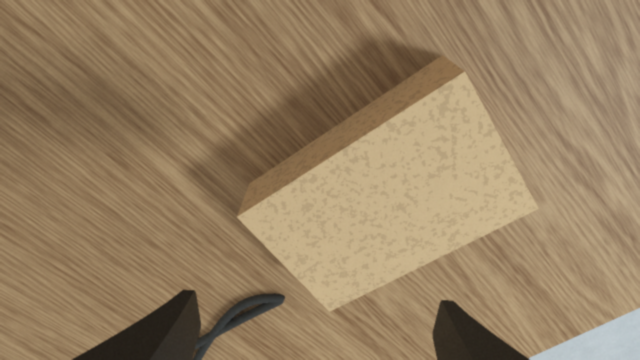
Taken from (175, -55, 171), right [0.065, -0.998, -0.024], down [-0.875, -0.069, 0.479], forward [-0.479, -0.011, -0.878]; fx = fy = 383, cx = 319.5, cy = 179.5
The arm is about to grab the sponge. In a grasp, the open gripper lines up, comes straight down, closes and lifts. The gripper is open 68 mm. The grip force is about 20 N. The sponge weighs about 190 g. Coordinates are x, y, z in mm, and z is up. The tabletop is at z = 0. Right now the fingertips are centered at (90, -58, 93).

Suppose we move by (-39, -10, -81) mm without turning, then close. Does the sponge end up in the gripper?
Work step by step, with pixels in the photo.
Open fingertips: (270, 243) and (401, 248)
Their height above the table: 12 mm
Way in: a finger hits the sponge at (409, 263).
Answer: No

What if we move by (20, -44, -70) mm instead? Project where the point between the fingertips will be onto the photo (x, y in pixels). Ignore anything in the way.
(429, 155)

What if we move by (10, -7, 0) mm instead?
(343, 287)

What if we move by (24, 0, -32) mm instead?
(324, 183)
